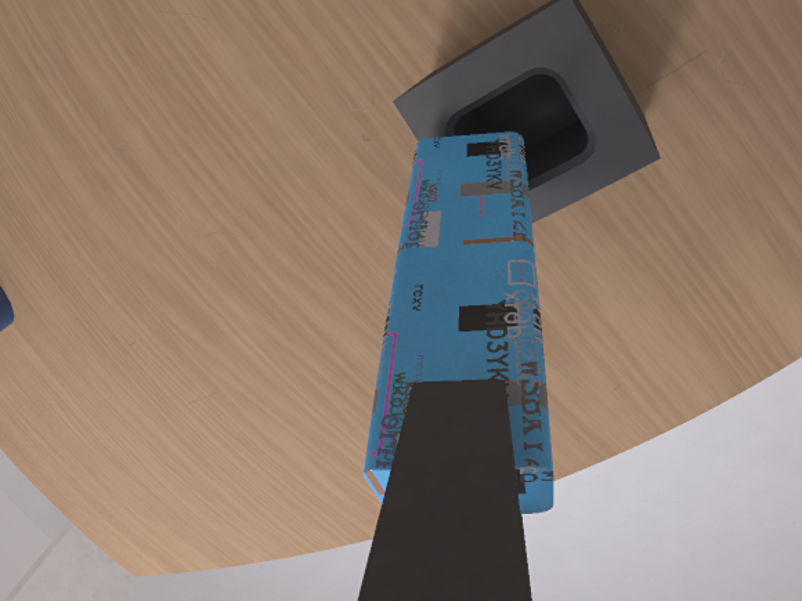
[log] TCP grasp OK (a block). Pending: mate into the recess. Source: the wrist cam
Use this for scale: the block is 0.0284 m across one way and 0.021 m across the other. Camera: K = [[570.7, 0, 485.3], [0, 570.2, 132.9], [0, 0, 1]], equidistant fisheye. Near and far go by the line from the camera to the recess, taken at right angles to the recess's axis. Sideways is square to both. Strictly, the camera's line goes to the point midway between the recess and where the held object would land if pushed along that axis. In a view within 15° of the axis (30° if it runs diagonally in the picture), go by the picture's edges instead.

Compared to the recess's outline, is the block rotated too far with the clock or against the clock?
with

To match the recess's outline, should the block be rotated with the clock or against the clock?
against

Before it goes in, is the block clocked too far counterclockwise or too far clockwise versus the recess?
clockwise

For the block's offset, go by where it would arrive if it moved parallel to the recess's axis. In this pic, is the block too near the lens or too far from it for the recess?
Too far

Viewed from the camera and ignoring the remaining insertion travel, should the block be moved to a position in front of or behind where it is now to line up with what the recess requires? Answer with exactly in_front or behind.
in_front

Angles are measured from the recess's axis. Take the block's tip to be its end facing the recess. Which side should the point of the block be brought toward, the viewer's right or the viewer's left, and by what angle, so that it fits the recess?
The viewer's right, 14°

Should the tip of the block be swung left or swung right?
It should be swung right.

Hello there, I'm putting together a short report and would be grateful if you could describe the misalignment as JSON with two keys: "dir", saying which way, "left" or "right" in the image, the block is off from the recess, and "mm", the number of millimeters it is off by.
{"dir": "left", "mm": 8}

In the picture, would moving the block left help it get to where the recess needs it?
No

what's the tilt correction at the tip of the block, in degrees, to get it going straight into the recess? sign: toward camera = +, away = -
-11°

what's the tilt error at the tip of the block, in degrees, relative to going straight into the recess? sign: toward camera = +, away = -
+11°

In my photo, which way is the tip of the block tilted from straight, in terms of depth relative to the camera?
Toward the camera
